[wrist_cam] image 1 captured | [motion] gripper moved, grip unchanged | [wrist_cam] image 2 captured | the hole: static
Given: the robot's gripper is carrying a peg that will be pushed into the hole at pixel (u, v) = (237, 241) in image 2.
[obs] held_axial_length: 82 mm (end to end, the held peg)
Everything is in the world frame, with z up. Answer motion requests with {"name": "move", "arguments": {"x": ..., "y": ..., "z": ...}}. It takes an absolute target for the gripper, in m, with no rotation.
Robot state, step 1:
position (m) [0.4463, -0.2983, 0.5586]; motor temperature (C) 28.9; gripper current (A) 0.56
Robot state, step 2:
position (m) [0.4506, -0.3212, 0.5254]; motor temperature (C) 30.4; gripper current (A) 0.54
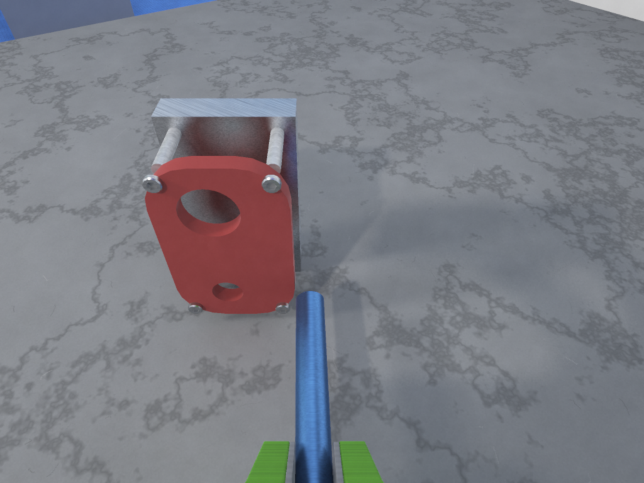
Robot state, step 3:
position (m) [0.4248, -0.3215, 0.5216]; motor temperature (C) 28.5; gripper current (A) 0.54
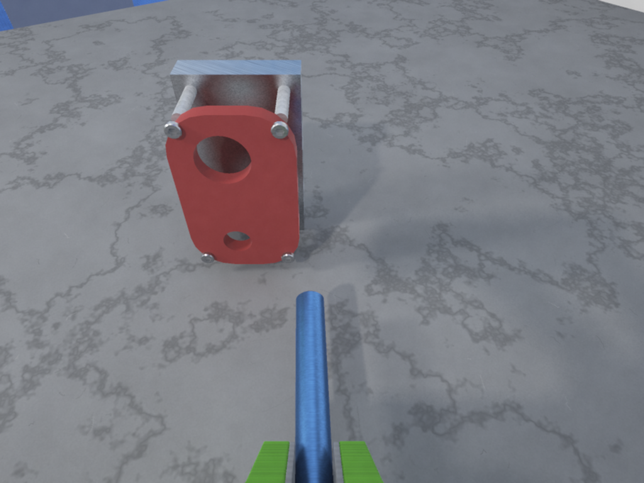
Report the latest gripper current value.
0.54 A
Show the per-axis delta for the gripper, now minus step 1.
[-0.0215, -0.0232, -0.0370]
